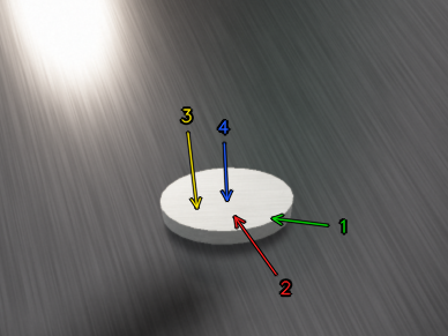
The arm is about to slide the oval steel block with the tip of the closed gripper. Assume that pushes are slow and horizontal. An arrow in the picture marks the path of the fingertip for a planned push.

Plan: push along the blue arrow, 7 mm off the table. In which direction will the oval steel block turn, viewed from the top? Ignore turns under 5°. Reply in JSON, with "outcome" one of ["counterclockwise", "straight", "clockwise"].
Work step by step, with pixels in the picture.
The push goes from (224, 143) to (227, 200).
In the picture, it goes mostly down.
The center of mass is at (227, 205).
The push's line passes through the center of mass.
Pushing down, through the center of mass, slides it with almost no turn.
Answer: {"outcome": "straight"}
